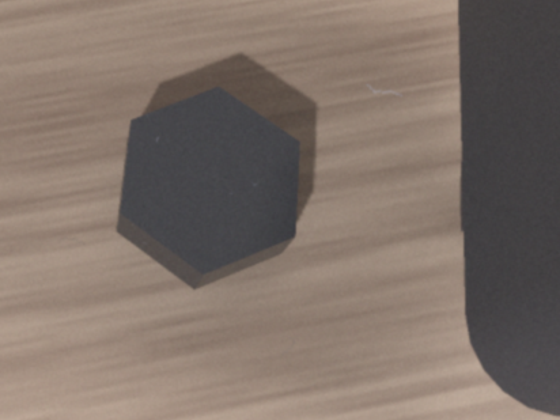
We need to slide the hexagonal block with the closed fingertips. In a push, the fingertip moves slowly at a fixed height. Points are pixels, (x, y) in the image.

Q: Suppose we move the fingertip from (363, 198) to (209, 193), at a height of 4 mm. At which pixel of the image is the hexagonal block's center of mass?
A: (206, 187)

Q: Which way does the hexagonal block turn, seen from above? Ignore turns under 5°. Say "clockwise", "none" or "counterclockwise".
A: none
